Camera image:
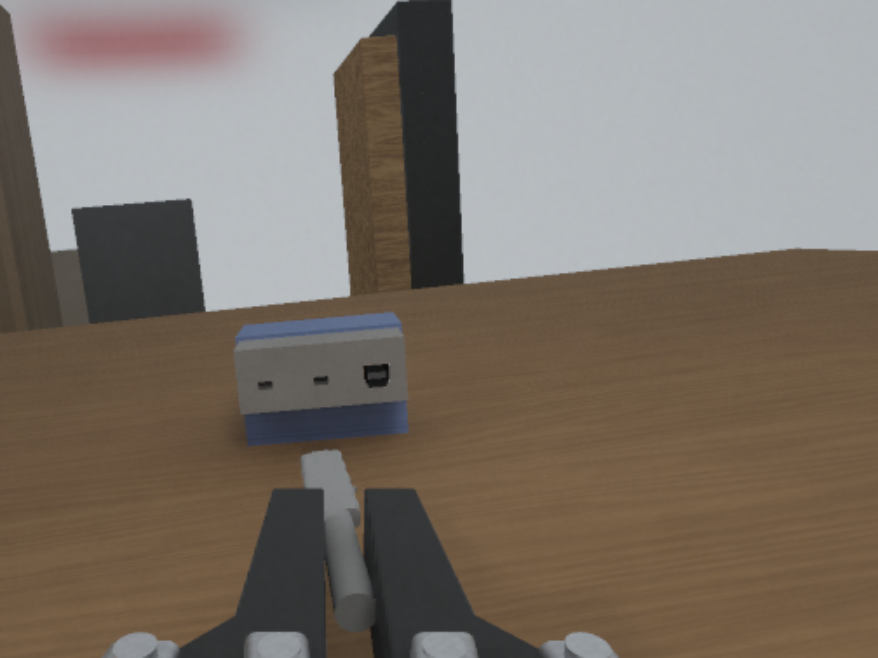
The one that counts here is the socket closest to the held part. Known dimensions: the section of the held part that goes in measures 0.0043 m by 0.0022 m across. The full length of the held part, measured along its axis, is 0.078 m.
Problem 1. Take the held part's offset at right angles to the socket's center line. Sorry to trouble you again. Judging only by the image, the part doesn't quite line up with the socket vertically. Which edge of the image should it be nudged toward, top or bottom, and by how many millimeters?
Top, 6.2 mm
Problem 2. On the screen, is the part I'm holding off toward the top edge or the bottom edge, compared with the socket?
bottom
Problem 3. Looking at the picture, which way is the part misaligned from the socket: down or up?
Down
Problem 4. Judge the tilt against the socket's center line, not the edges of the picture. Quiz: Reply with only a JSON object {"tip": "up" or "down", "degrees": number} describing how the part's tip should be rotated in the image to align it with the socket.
{"tip": "up", "degrees": 4}
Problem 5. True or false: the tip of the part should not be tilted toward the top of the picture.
False
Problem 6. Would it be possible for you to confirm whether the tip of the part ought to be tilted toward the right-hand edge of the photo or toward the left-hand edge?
It ought to be tilted toward the right-hand edge.
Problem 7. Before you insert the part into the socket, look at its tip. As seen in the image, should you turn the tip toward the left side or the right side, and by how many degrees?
The right side, 4 degrees
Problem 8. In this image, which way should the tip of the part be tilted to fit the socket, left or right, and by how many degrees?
Right, 4 degrees
